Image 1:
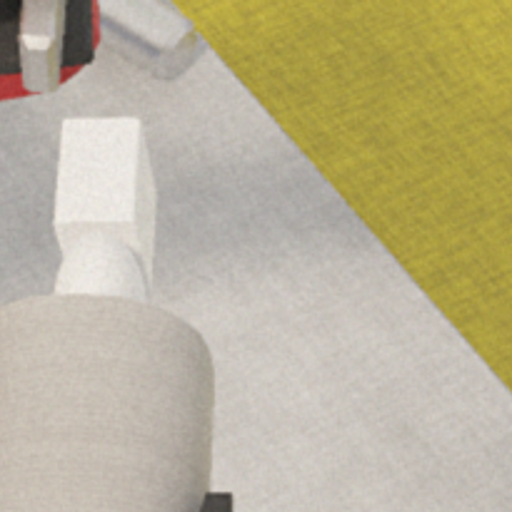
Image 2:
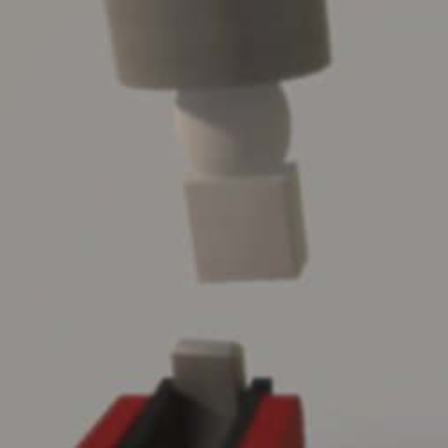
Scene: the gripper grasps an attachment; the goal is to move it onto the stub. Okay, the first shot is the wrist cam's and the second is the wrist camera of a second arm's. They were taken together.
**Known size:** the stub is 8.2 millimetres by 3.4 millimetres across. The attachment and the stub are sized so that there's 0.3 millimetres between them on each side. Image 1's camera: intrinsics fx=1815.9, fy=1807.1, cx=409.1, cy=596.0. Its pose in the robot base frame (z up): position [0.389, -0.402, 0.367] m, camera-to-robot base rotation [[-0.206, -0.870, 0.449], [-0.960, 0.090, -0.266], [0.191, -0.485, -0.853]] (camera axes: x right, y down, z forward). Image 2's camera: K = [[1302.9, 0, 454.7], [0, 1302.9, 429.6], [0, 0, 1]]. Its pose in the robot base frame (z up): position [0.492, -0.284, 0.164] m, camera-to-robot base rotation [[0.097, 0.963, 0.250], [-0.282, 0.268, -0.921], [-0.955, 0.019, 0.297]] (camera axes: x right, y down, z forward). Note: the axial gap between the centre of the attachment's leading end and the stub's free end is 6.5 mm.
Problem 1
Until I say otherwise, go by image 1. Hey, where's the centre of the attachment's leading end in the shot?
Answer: (111,157)
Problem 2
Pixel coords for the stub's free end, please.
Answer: (38,71)
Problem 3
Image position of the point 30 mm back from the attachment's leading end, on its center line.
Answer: (92,427)
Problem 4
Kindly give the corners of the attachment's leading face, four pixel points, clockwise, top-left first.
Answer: (61,116), (140,115), (157,195), (83,196)
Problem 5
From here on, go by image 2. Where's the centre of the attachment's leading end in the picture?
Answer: (253,271)
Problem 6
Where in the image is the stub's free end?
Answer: (205,342)
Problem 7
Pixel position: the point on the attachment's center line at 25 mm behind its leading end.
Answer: (224,55)
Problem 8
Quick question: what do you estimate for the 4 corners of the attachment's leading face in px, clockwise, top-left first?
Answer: (210,263), (309,259), (298,280), (195,283)
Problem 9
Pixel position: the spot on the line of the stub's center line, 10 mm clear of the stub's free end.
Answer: (196,261)
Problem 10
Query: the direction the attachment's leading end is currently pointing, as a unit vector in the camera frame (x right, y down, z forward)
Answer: [0.06, 0.90, 0.44]
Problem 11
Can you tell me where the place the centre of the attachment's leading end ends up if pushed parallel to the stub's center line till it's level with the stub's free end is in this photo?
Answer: (258,322)
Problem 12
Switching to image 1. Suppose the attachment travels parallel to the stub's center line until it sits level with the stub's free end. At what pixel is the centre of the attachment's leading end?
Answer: (114,102)
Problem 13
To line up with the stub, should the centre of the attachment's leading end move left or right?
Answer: Left
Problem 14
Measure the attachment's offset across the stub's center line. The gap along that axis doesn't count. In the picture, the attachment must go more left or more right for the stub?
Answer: More left
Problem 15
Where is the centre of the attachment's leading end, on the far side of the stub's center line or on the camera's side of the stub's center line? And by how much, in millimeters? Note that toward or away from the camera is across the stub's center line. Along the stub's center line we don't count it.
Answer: Far side, 3 mm
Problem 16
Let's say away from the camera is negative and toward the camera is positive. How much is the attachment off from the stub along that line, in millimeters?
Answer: -3 mm
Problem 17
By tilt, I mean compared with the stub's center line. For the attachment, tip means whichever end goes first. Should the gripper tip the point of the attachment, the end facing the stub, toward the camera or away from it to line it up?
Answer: Toward the camera
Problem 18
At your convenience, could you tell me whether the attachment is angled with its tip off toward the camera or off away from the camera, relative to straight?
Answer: Away
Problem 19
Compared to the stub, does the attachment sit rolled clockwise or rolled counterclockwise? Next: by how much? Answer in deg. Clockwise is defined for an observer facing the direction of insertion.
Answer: Counterclockwise, 8 degrees
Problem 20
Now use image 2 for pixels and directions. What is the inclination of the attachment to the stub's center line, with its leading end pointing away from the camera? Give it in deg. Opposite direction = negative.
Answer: -1
